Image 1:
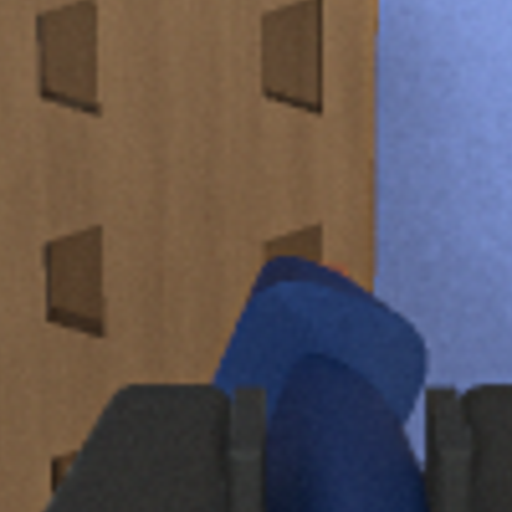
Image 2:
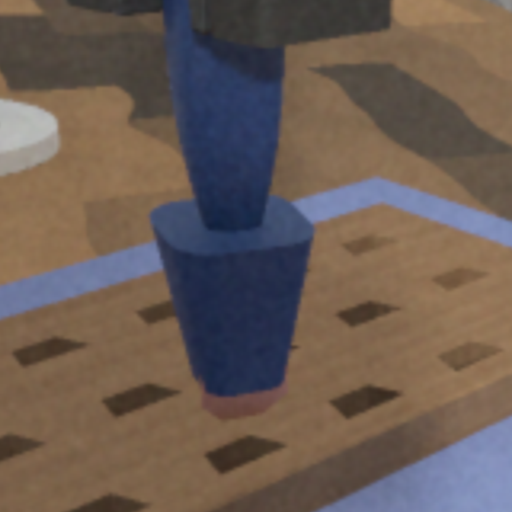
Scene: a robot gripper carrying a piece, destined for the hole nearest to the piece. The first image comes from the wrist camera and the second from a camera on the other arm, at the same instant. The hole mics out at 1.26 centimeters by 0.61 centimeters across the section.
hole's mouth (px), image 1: [292, 280]
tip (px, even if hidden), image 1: [293, 296]
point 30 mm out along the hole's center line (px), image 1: [301, 373]
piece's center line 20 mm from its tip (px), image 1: [308, 365]
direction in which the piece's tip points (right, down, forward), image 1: [-0.07, -0.25, 0.97]
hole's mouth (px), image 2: [240, 452]
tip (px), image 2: [239, 412]
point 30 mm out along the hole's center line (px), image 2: [232, 239]
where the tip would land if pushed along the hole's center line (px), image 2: [241, 452]
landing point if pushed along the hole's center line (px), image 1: [292, 280]
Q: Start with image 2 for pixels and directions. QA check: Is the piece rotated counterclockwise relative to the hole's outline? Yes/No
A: No
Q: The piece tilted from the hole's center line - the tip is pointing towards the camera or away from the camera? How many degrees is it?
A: 3 degrees away
